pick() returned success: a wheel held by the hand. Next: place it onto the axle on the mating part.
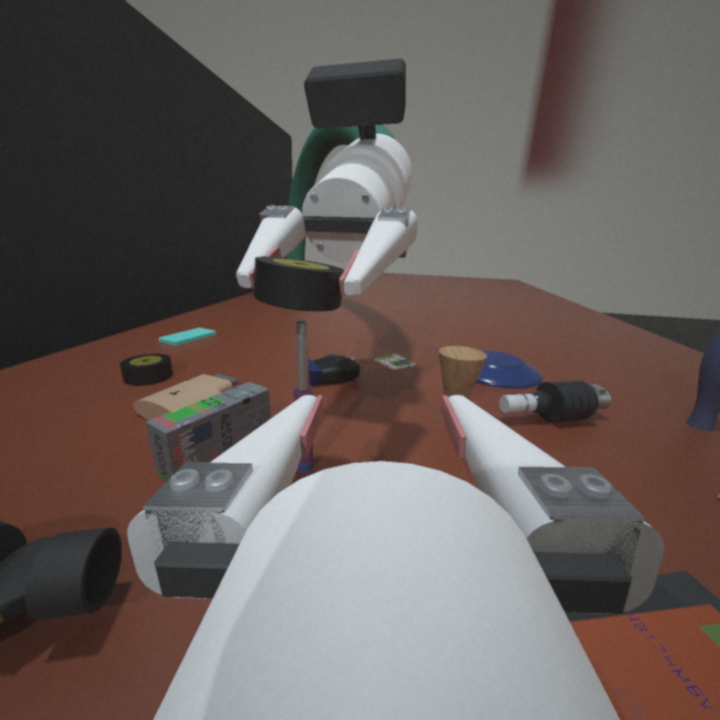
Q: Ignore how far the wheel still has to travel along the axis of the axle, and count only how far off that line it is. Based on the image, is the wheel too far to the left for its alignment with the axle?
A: Yes
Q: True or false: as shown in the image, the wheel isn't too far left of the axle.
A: False
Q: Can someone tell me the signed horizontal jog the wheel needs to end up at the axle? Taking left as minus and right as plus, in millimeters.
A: +1.8 mm
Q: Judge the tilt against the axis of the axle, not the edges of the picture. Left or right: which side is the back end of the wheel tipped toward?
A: Right
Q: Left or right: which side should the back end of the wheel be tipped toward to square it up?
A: Left
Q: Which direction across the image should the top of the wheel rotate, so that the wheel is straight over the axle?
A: Left
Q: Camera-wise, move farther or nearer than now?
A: Farther
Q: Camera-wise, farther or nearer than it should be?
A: Nearer
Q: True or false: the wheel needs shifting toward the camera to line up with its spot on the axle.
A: False
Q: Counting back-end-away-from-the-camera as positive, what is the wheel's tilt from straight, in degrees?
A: -1.7 degrees
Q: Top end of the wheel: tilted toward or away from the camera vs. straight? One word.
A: toward
